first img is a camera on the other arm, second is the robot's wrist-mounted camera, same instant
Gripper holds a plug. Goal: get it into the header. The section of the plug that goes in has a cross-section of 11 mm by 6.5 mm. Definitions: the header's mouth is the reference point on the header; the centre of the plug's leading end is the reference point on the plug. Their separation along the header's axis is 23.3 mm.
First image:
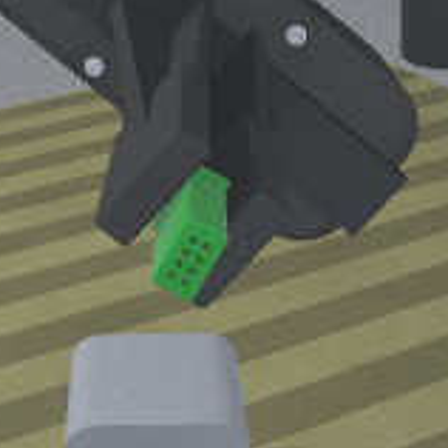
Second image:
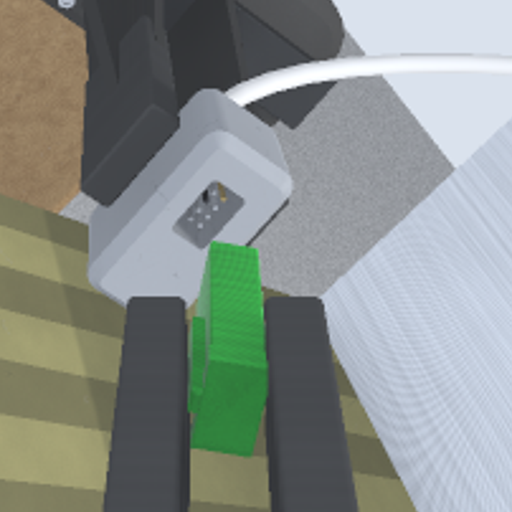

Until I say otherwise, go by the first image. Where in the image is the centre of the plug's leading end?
(189, 261)

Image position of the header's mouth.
(160, 415)

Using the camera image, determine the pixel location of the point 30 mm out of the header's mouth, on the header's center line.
(154, 270)

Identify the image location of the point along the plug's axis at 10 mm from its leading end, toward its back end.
(189, 229)

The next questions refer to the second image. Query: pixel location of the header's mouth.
(208, 215)

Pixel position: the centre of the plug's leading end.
(227, 277)

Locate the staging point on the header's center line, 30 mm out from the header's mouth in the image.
(235, 363)

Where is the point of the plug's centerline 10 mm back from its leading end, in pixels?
(228, 337)

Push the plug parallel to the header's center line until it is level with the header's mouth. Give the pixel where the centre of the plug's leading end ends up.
(207, 174)

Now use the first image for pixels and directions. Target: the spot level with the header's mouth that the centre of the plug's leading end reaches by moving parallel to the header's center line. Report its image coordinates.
(201, 374)

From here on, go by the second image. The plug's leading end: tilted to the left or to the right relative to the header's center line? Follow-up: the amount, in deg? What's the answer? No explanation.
right, 7°

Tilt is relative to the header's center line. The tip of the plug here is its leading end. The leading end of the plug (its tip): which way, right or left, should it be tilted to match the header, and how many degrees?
Left, 7°

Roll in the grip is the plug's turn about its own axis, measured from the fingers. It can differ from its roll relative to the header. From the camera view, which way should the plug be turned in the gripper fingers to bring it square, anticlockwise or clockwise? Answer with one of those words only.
anticlockwise

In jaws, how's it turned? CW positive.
+12°

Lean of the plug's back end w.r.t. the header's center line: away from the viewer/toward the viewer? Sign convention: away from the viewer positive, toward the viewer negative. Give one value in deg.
+1

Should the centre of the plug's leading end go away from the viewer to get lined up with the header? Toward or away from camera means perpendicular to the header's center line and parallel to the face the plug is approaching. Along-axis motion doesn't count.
yes

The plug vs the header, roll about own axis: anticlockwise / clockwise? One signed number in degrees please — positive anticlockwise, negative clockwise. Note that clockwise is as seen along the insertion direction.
+30
